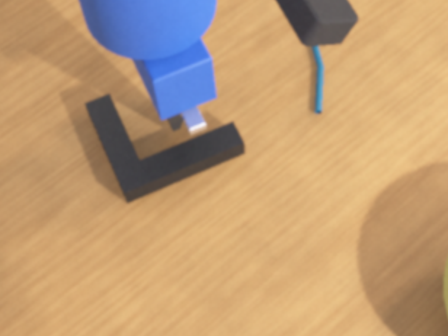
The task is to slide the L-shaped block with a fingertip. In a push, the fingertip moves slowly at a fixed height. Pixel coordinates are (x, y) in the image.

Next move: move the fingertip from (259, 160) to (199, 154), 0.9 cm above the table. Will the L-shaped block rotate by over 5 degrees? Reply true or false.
true
